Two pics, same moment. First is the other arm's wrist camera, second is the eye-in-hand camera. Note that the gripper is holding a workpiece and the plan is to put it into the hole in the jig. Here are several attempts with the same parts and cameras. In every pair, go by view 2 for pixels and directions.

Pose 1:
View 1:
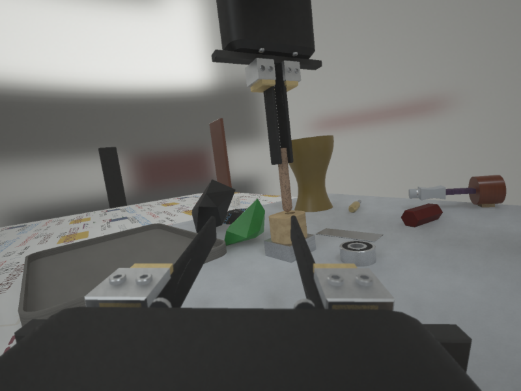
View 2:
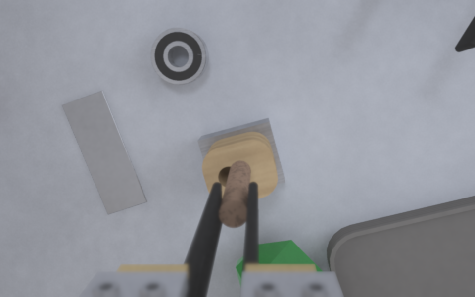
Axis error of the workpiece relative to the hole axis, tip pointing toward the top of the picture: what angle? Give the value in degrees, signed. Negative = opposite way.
0.0

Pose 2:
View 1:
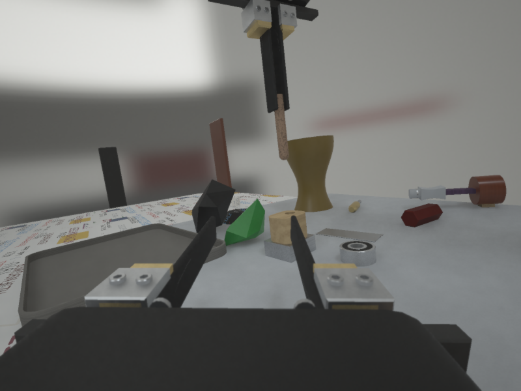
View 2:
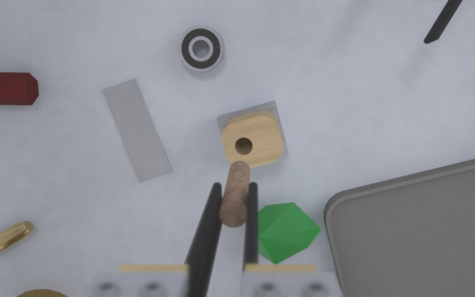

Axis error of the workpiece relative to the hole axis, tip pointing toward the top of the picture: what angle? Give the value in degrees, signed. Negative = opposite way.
0.1

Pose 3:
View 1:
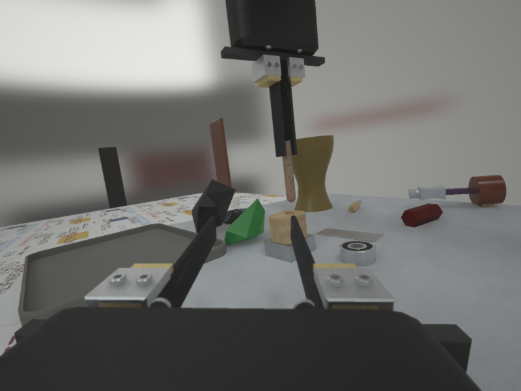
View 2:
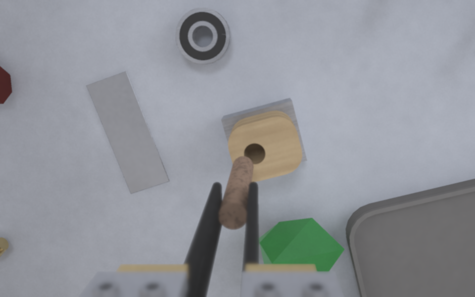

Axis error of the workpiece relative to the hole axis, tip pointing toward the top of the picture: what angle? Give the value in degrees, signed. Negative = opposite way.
2.1

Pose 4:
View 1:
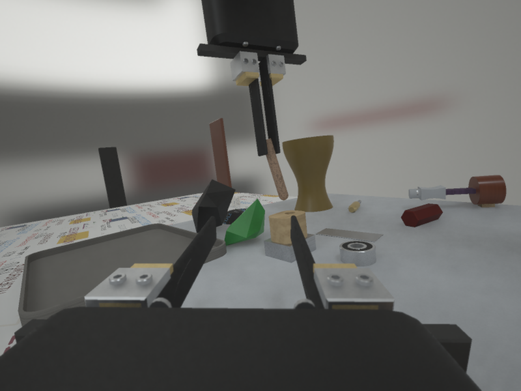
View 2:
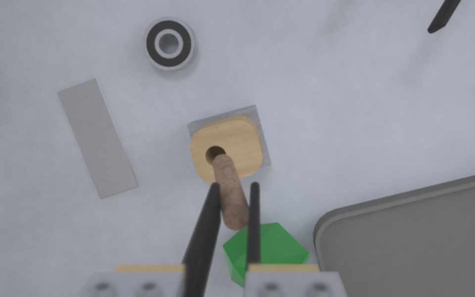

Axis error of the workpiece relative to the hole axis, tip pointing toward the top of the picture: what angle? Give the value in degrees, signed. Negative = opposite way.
6.5

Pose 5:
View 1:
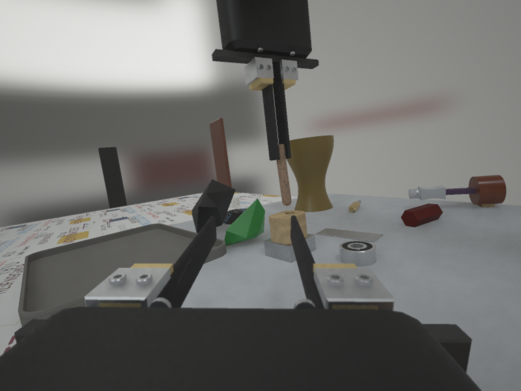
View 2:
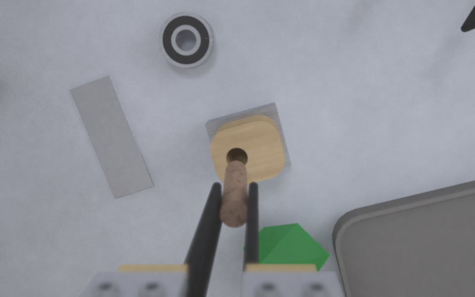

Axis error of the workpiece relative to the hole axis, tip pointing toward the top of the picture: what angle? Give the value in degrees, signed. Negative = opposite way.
0.0
